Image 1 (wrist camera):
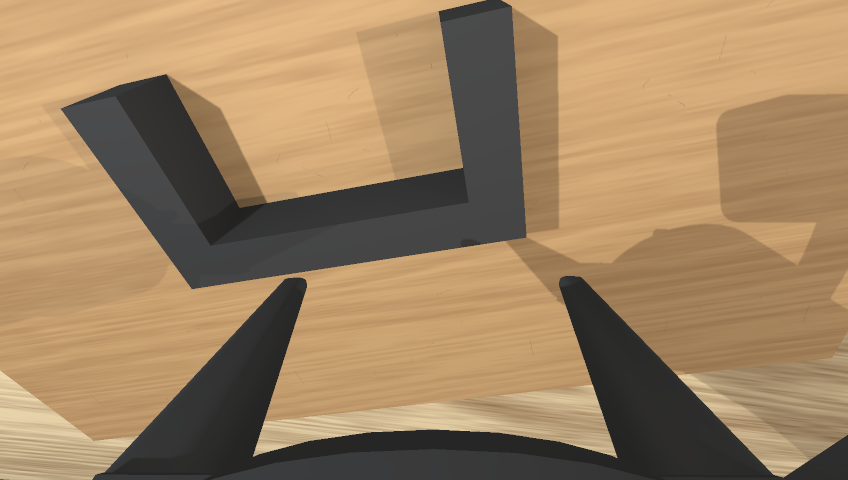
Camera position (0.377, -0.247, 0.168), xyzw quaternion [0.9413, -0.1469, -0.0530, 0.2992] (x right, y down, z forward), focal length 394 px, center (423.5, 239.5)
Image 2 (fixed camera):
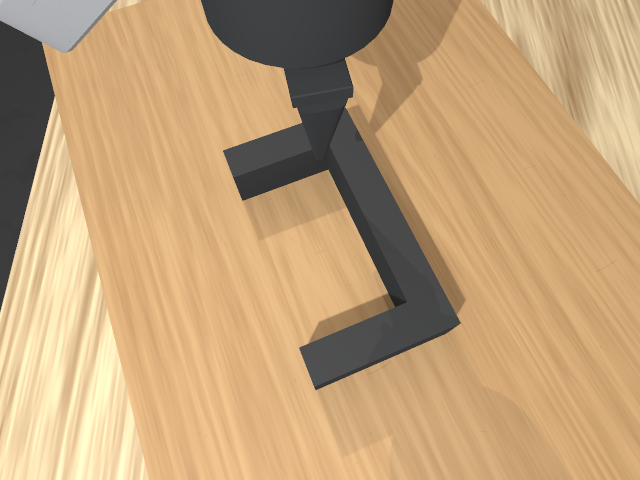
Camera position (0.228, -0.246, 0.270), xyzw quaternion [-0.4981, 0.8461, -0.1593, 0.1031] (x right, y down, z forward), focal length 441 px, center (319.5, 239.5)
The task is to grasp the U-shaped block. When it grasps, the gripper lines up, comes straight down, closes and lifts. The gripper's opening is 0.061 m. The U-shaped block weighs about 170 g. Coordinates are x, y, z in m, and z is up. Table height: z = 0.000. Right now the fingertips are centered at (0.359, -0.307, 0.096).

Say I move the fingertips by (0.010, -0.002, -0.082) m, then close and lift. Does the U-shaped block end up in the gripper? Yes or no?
Yes
